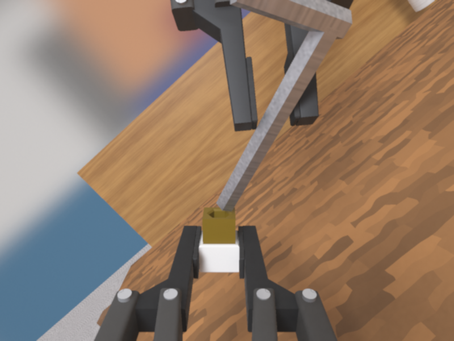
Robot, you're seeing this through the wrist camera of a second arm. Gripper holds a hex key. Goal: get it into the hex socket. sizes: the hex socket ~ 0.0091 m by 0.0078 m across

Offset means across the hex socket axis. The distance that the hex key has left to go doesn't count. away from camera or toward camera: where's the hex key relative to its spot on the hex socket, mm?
away from camera, 2.1 mm
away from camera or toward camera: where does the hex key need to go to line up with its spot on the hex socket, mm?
toward camera, 2.1 mm
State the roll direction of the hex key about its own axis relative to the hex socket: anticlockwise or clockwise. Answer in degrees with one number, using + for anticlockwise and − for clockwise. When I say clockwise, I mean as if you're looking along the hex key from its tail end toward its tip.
17
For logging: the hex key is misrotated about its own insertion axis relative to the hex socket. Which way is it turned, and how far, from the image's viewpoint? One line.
counterclockwise 17 degrees
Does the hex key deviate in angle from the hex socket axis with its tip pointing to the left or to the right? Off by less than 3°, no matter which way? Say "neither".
left
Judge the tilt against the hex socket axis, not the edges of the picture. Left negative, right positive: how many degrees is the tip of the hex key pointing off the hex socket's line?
-21°
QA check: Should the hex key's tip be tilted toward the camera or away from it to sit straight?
The tip should be tilted 27° toward the camera.
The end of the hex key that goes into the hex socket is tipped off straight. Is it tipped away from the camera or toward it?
away
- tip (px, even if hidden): (225, 204)
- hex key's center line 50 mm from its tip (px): (278, 110)
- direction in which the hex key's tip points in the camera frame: [-0.36, 0.69, 0.63]
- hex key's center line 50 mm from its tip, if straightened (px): (224, 83)
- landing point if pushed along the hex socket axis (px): (225, 211)
